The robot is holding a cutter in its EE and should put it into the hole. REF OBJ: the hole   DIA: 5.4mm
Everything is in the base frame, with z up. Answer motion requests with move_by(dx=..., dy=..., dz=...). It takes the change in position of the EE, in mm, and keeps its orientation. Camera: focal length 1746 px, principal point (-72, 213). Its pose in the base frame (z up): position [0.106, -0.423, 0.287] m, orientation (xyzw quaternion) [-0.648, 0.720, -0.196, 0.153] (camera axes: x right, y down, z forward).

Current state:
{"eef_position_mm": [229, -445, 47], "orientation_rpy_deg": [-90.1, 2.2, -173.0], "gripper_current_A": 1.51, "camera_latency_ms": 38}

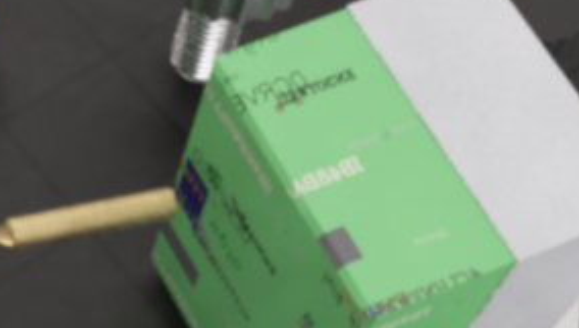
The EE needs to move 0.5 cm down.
move_by(dx=0, dy=0, dz=-5)
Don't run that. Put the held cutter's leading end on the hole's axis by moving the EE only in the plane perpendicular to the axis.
move_by(dx=1, dy=0, dz=1)
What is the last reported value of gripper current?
1.51 A
